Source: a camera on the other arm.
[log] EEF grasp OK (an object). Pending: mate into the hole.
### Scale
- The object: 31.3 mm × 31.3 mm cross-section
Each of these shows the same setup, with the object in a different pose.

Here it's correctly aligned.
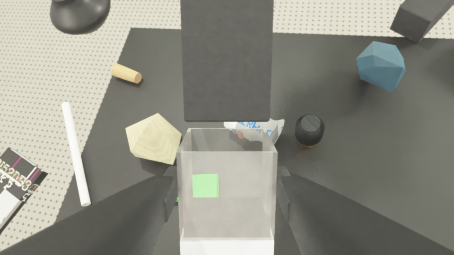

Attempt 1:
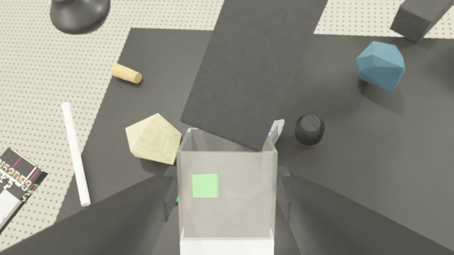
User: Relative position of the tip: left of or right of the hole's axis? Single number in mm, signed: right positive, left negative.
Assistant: -2
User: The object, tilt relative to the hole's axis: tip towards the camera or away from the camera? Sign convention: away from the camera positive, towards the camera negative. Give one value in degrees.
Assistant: +1
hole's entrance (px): x=227, y=138
